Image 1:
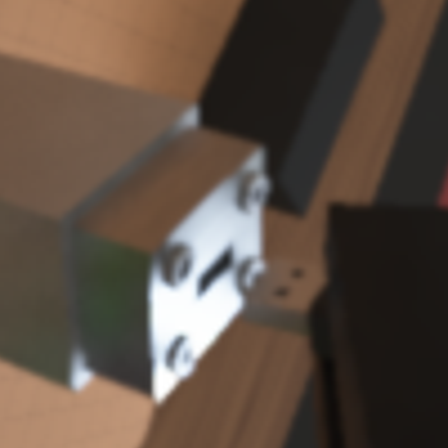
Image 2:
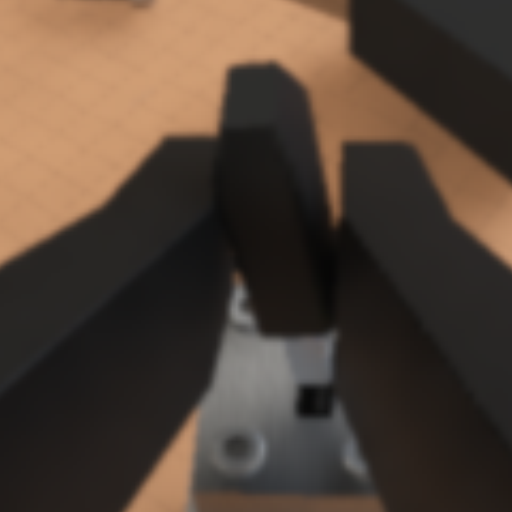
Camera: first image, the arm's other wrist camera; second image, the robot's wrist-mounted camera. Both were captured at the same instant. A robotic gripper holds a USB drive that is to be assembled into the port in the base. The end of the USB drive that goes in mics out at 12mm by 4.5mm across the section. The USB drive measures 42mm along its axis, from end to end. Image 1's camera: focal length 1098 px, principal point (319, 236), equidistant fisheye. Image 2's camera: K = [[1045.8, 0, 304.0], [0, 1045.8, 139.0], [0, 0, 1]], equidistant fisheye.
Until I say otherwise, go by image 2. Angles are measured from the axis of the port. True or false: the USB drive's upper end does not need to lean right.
false

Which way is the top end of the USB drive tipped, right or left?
It's tipped left.
